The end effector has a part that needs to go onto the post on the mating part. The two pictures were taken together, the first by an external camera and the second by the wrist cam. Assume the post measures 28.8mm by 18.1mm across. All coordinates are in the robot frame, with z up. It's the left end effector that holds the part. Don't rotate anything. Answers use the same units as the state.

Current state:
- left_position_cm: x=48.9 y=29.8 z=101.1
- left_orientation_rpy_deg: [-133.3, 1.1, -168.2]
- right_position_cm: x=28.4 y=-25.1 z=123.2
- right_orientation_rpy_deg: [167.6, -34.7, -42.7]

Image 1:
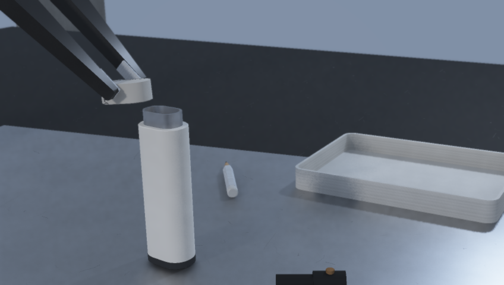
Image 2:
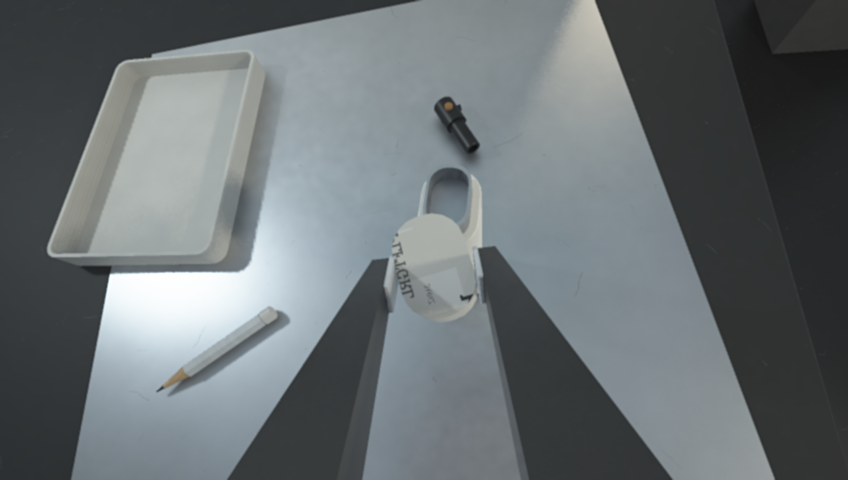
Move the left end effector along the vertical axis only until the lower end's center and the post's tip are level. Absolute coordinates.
x=48.9 y=29.8 z=100.9

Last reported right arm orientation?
[167.6, -34.7, -42.7]

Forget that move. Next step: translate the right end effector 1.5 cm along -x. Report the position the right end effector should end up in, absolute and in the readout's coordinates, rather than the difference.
x=26.9 y=-25.1 z=123.2
